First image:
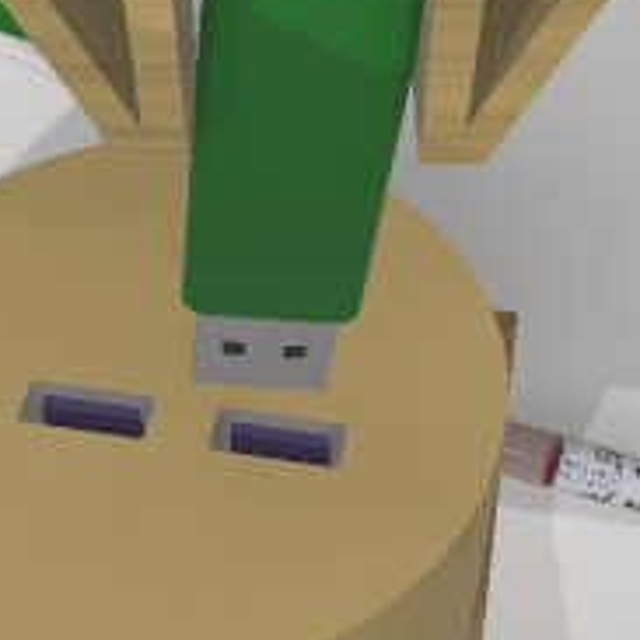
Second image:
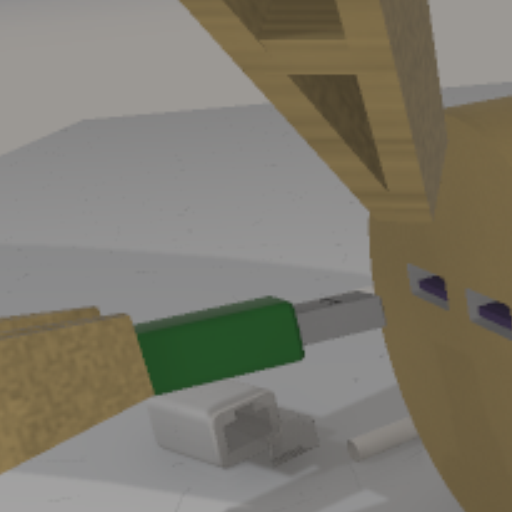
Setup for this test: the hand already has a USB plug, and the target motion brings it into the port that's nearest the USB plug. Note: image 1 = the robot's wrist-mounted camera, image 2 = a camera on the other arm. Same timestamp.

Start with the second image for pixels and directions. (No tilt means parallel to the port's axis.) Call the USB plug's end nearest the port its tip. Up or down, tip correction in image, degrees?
Up 3°

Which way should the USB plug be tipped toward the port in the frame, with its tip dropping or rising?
rising

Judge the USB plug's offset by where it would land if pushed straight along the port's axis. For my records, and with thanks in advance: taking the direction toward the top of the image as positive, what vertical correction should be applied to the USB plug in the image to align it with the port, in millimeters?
+0.9 mm

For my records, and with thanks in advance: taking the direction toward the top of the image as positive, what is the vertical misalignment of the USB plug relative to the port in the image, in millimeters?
-0.9 mm

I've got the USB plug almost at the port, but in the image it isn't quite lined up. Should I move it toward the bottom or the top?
top

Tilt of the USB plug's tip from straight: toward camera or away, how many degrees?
Toward, 6°

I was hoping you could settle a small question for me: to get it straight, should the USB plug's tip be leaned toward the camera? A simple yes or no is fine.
No

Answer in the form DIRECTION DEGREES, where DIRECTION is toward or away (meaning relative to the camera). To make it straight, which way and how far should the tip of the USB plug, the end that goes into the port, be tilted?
away 6

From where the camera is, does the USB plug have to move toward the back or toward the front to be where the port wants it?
back
